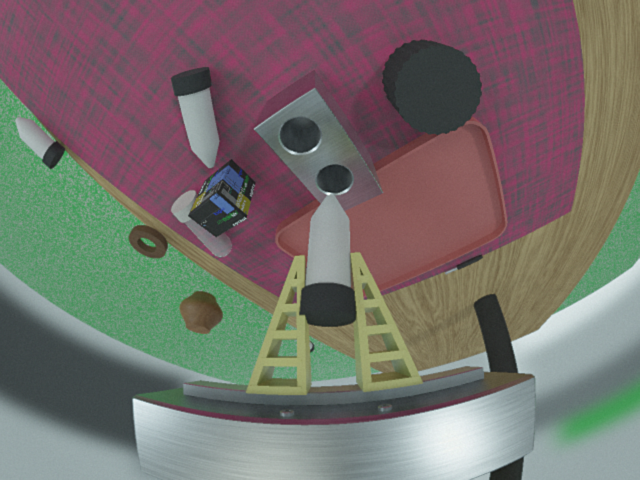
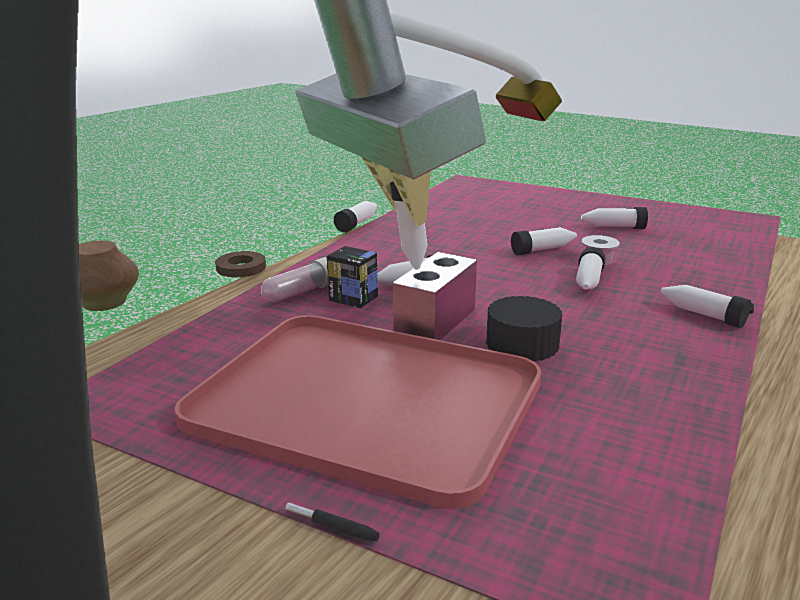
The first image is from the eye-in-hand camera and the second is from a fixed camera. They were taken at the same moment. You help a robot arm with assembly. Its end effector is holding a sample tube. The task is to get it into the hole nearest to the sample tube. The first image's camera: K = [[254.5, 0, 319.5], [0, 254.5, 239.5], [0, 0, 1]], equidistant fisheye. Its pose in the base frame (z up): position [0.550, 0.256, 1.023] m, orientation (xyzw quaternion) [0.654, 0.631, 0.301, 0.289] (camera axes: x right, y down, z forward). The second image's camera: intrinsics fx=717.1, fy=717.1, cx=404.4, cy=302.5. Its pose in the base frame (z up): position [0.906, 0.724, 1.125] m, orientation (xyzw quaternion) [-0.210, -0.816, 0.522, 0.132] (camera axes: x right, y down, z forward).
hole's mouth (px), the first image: (334, 180)
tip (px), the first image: (330, 197)
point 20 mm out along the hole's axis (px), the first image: (337, 202)
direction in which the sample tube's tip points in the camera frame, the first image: [0.05, -0.82, 0.57]
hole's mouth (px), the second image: (426, 275)
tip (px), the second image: (417, 268)
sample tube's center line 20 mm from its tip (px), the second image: (414, 245)
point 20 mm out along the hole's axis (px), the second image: (426, 252)
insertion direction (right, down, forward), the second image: [0.00, 0.91, 0.42]
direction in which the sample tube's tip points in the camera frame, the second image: [0.13, 0.91, 0.40]
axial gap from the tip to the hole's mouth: 6.7 mm
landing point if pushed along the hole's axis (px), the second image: (417, 276)
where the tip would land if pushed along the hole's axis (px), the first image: (330, 190)

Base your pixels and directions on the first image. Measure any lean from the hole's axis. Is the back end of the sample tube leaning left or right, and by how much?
Left, 5°

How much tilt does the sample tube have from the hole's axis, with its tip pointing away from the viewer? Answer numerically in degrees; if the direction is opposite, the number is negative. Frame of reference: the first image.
-5

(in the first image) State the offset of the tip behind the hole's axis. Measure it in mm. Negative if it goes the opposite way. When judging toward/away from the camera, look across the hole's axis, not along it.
6.8

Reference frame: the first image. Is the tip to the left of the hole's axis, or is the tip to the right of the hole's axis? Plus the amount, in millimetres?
3.3 mm left

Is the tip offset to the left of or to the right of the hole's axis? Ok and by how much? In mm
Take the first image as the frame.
3.3 mm left

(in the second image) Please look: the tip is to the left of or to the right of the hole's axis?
left

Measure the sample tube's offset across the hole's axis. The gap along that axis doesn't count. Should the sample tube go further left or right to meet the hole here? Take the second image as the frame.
right

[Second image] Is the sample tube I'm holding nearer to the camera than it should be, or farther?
It's nearer than it should be.

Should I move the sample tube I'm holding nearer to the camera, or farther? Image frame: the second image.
I should move it farther.
